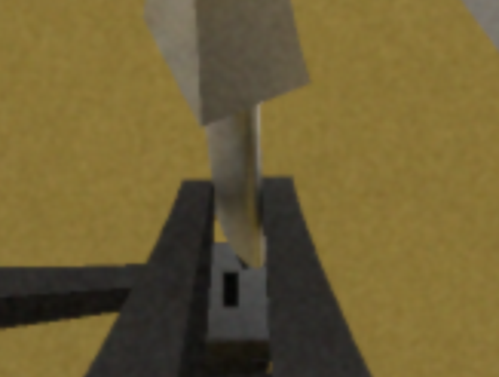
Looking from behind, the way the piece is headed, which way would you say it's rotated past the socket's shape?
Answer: Counterclockwise.

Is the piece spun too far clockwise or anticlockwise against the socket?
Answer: anticlockwise

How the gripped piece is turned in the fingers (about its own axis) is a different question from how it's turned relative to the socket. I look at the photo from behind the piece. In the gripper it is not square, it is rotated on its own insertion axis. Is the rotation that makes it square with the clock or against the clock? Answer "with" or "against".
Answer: with

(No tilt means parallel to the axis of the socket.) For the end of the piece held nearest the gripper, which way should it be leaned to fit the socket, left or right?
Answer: right

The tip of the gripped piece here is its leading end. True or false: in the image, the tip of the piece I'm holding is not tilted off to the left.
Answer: True

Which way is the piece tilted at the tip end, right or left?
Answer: Right

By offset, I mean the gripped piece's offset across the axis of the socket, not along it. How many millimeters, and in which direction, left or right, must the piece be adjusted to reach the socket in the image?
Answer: 1.1 mm, left

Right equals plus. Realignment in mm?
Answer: -1.1 mm
